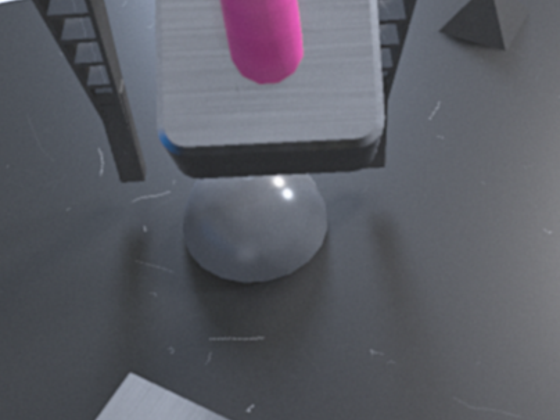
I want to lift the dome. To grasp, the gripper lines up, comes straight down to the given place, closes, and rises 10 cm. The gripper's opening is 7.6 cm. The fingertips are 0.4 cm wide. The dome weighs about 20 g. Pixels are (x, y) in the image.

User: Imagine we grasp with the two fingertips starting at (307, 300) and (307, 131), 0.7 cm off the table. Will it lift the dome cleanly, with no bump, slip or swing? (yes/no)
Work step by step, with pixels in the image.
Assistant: Way in: clear.
The fingers overlap it by 1.2 cm from their tips.
They meet a corner or a slope.
That's too steep for friction to hold.
Answer: no
